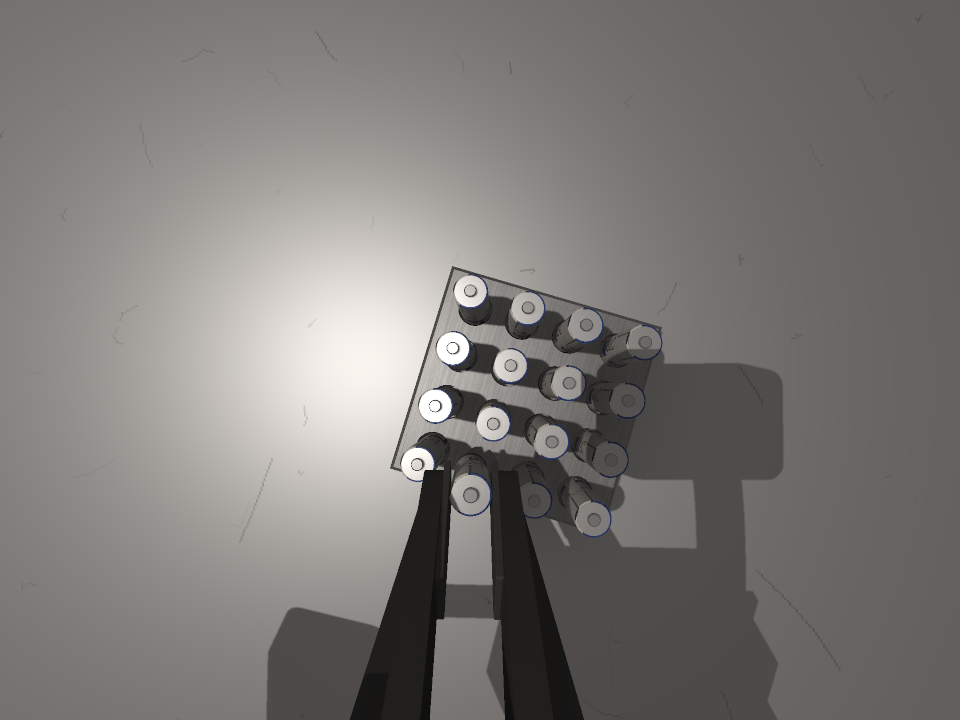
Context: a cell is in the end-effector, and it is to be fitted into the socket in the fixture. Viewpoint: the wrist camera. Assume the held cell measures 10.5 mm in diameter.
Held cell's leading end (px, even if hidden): [471, 468]
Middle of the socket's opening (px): [479, 463]
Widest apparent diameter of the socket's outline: 35 px
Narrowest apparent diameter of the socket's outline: 35 px
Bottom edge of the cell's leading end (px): [471, 484]
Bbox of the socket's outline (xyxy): [462, 446, 496, 481]
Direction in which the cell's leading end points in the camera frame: [-0.02, 0.08, 1.00]

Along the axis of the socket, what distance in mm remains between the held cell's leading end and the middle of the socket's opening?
Can't tell exactly when looking along the axis: probably 5 to 24 mm. A look from the side would help.
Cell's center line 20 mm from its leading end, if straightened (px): [467, 480]
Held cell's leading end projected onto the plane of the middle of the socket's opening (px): [472, 462]

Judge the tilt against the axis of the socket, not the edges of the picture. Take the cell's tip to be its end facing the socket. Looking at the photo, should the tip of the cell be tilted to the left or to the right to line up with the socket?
To the right.

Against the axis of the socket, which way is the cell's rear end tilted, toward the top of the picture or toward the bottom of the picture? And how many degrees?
2 degrees up

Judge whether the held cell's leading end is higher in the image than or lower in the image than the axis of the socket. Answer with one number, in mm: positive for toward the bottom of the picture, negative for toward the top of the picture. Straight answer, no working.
-0.3
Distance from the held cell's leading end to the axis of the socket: 2.4 mm
